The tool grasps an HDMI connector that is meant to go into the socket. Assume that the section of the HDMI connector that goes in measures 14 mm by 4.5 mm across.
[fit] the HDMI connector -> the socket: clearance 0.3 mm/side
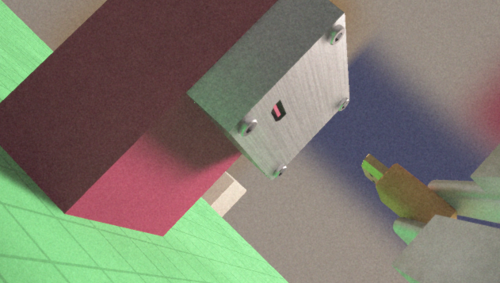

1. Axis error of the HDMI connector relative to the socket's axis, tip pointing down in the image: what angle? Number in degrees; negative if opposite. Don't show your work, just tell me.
2
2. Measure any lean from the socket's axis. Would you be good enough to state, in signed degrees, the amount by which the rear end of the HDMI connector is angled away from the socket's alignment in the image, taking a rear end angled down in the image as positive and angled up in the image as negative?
-2°
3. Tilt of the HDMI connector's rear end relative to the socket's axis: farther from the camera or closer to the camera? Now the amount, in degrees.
11° closer
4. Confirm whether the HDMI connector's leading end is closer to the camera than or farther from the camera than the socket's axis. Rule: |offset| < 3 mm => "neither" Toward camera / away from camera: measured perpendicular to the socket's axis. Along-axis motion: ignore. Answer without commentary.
neither
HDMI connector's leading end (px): [367, 165]
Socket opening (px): [278, 112]
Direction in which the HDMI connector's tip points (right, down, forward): [-0.70, -0.60, 0.39]
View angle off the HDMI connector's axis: 71°
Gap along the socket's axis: 35.7 mm
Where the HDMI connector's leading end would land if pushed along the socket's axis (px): [290, 99]
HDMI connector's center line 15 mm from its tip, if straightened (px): [401, 195]
